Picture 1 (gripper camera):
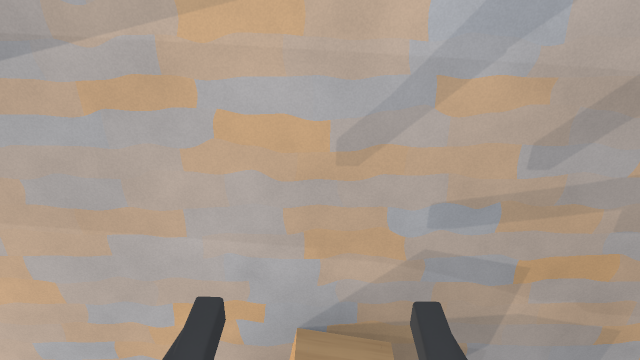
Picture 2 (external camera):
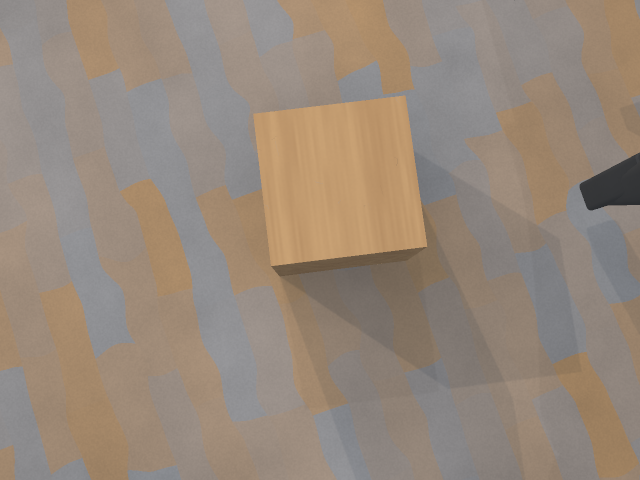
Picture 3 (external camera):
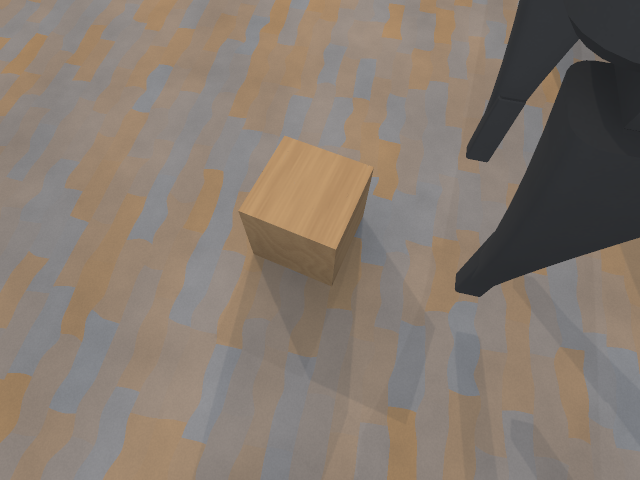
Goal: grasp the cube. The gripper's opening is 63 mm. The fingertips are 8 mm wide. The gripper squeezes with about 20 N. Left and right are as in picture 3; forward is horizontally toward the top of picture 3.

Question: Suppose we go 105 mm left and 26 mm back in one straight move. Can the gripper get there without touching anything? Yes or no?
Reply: No
